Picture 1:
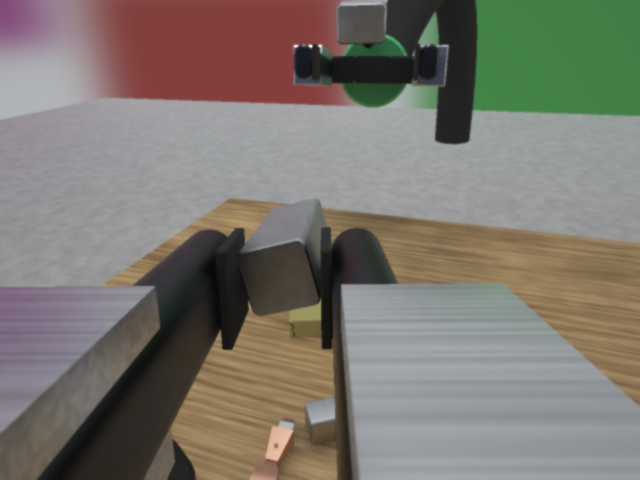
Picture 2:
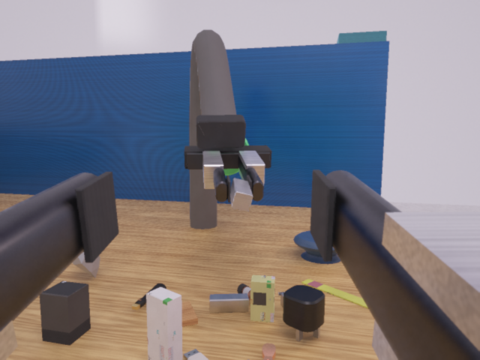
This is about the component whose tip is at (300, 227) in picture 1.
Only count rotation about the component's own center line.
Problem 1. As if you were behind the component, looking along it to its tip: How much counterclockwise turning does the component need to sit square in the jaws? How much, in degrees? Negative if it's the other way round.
-14
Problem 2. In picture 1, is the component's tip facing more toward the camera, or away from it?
away
